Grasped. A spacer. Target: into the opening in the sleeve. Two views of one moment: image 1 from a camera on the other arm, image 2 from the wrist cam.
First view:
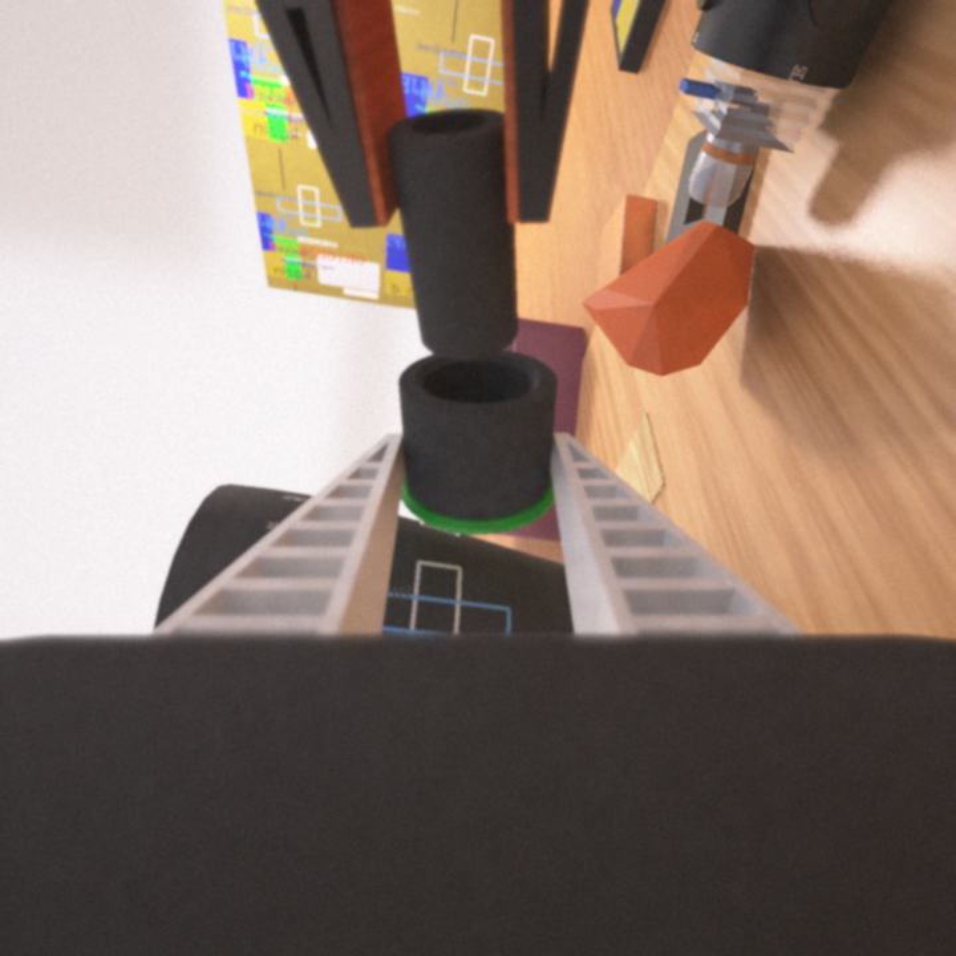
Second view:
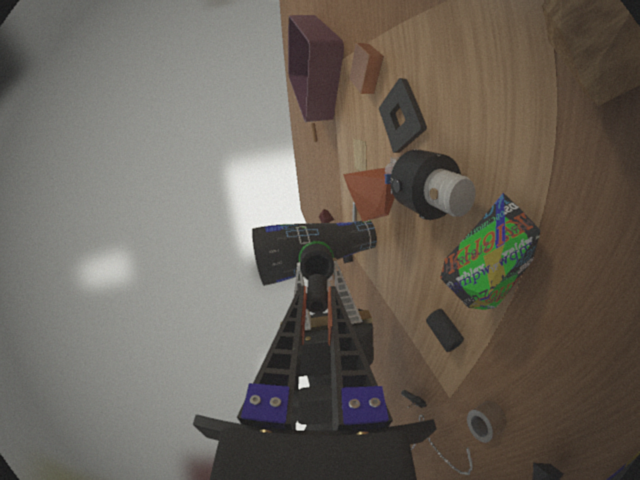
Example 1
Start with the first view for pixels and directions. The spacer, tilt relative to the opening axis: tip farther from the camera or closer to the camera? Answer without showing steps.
farther

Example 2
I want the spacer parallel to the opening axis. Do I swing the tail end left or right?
right

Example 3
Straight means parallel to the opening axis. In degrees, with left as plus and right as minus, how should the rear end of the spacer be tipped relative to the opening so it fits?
-4°

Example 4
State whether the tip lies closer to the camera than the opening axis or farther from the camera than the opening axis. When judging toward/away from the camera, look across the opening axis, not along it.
closer

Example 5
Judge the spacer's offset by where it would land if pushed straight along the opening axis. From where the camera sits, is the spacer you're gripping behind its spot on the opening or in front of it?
In front

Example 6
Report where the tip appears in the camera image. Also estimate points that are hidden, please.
(469, 332)

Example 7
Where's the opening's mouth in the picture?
(477, 376)

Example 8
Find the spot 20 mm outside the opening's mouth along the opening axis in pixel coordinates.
(477, 256)

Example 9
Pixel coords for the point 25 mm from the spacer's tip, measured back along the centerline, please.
(451, 151)

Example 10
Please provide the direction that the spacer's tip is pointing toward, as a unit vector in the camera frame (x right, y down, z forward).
[0.08, 0.71, 0.70]

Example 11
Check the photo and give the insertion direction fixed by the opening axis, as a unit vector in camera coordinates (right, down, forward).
[0.00, 0.83, 0.55]

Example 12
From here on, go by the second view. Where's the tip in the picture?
(317, 282)

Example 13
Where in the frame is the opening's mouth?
(317, 267)

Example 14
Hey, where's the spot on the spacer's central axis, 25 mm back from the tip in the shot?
(317, 303)

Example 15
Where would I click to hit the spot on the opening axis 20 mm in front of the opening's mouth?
(318, 277)

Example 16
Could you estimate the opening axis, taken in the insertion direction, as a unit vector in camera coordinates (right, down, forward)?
[-0.05, -0.25, 0.97]

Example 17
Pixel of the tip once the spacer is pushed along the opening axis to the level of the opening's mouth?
(317, 276)

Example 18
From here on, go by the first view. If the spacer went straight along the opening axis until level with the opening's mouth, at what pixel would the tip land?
(469, 395)

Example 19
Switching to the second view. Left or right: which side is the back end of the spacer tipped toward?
Left
